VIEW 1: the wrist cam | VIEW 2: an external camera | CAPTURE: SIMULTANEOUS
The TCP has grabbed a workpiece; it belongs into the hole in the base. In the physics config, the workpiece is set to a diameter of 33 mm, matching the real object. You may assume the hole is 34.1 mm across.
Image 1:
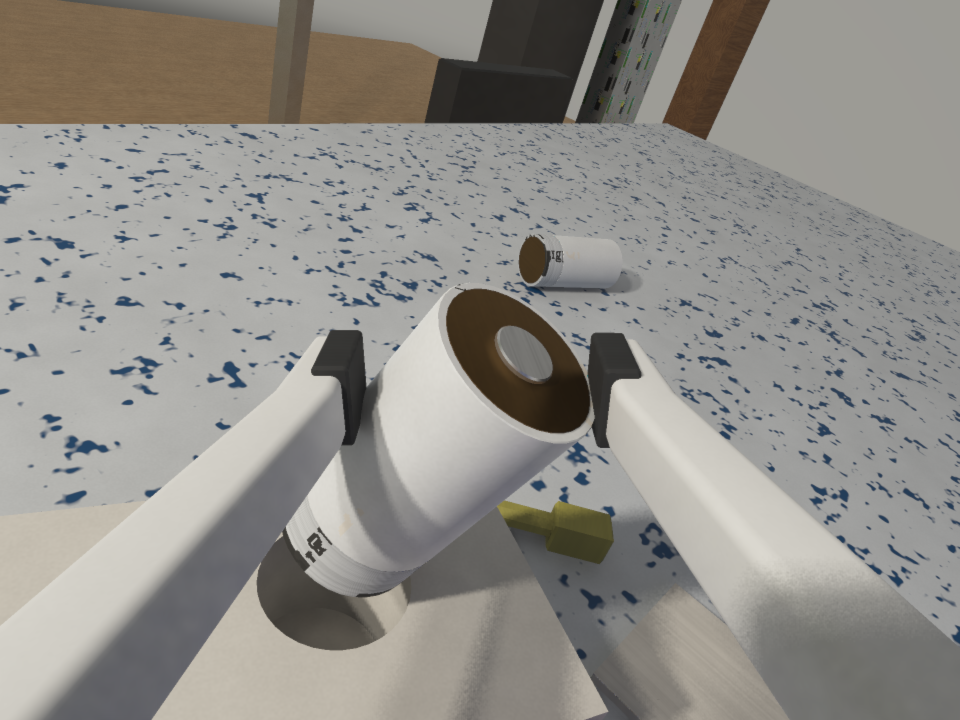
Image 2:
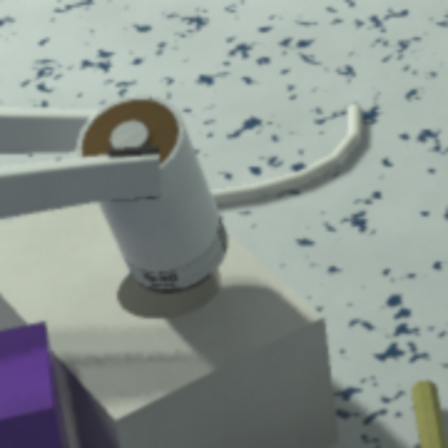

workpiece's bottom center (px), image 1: [351, 523]
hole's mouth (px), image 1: [336, 579]
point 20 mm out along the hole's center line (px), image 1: [351, 519]
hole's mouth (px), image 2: [169, 286]
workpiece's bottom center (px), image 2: [178, 250]
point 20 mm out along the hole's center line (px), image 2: [161, 236]
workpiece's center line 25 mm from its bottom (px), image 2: [159, 206]
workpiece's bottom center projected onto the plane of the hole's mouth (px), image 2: [183, 284]
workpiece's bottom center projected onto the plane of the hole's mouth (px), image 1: [342, 564]
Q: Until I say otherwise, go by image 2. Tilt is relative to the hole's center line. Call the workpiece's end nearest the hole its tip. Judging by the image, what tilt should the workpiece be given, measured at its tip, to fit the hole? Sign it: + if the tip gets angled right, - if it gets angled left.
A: -9°
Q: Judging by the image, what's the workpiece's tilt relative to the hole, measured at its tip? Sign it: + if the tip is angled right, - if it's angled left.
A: 9°
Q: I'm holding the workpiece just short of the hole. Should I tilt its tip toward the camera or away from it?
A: Toward the camera.
